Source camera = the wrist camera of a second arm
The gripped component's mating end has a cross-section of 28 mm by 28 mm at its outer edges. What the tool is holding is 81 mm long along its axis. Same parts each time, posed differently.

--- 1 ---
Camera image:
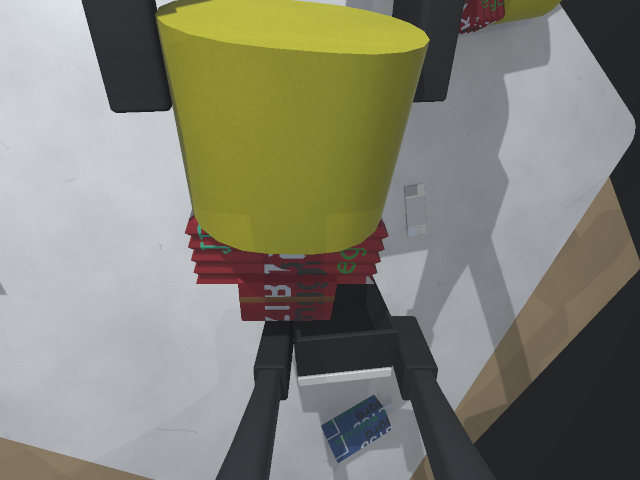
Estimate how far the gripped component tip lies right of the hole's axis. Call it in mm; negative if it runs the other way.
-19.1
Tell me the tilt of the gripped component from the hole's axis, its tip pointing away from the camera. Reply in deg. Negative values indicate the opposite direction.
12
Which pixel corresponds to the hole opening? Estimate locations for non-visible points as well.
[339, 301]

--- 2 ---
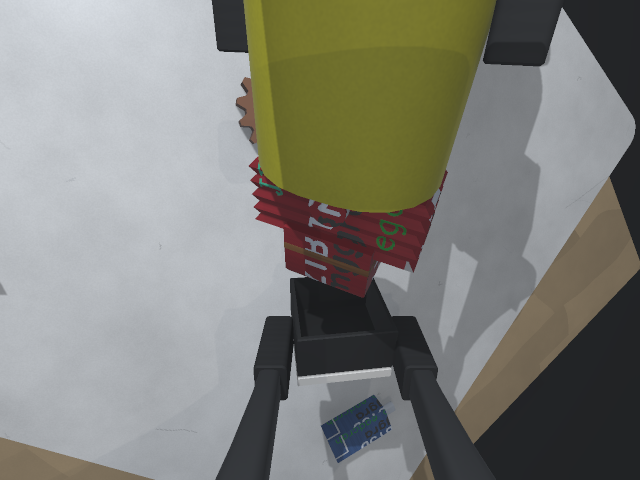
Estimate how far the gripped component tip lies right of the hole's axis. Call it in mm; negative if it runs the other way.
-0.8
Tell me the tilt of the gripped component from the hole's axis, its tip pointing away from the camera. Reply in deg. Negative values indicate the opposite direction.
12
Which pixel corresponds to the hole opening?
[339, 301]

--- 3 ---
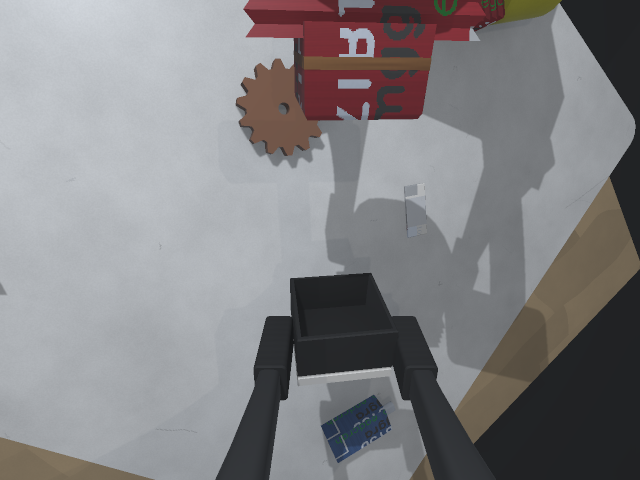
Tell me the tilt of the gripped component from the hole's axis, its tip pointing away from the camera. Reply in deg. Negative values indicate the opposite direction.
1
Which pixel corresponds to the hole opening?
[339, 301]

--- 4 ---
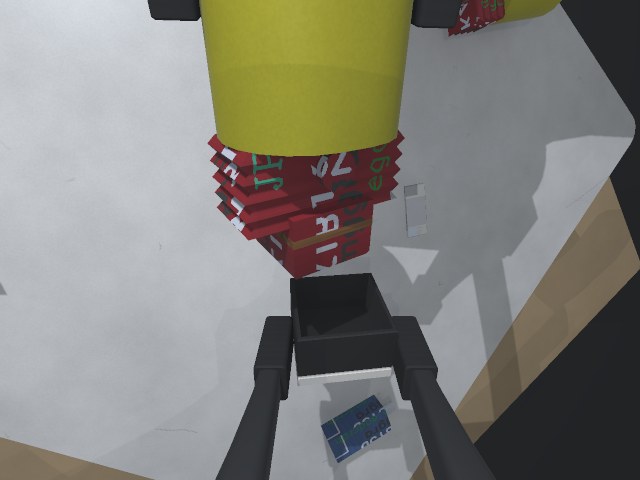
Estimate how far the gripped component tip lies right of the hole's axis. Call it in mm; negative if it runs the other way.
-10.9
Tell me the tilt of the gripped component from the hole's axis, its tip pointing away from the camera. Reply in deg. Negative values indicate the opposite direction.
0
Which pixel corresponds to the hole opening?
[339, 301]

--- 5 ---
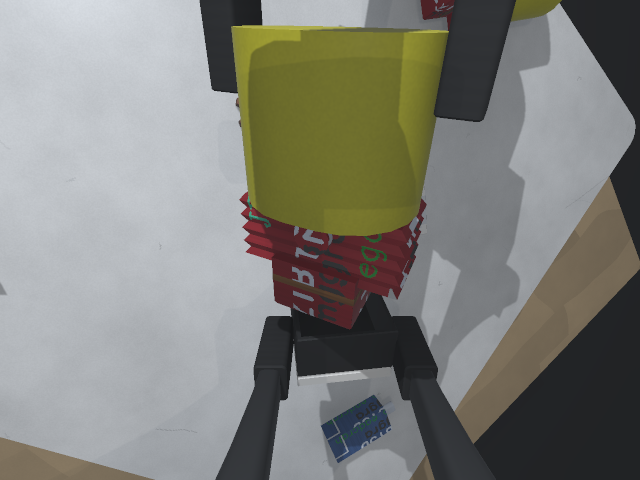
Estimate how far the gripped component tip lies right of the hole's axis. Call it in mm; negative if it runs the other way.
-3.9
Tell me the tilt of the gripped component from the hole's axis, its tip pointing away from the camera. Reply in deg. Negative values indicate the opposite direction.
2
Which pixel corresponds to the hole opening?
[339, 301]
